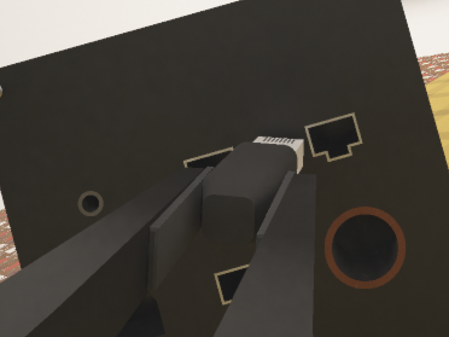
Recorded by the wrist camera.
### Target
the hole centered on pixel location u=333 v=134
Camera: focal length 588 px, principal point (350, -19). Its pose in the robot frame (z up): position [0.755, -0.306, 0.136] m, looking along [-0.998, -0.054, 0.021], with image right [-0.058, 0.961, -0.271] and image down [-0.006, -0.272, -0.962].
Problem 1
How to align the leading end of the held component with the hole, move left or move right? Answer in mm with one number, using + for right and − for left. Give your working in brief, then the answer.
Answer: Tip at (280, 150), hole at (333, 134)
Gap along the axis ≈ 2.0 mm
Pushed straight in, it lands at (281, 148)
Its miss has a component of 51.9 px left
Scale that way ≈ 3.93 px/mm
Offset = 51.9 / 3.93 = 13.2 mm
Answer: 13.2
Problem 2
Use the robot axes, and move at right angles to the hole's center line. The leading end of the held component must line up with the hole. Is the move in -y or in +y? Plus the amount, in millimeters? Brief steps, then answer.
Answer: Move right ≈ 13.2 mm, along [-0.06, 0.96, -0.27]
Move down in the image ≈ -3.5 mm, along [0.02, -0.27, -0.96]
y: 13.2 × 0.96 + -3.5 × -0.27 = 13.6 mm
Answer: 13.6 mm +y
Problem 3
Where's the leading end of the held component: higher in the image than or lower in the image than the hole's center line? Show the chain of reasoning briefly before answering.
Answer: Tip at (280, 150), hole at (333, 134)
Gap along the axis ≈ 2.0 mm
Pushed straight in, it lands at (281, 148)
Its miss has a component of 14.0 px down in the image
Scale that way ≈ 3.96 px/mm
Offset = 14.0 / 3.96 = 3.5 mm
Answer: Lower
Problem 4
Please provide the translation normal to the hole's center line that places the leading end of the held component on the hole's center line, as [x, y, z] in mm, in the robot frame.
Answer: [-0.8, 13.6, -0.2]
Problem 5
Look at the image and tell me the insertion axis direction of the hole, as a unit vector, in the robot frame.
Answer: [-1.00, -0.06, 0.00]
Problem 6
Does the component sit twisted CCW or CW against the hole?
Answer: It sits twisted 18° CW.
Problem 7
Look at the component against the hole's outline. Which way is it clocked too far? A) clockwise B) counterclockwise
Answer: A
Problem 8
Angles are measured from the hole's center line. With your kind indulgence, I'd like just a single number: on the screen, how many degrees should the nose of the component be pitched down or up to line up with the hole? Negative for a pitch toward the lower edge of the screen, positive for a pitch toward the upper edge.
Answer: -2°
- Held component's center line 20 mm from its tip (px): (259, 178)
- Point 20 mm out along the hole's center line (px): (330, 156)
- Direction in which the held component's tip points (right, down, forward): [0.11, -0.01, 0.99]
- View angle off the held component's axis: 21°
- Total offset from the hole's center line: 13.7 mm
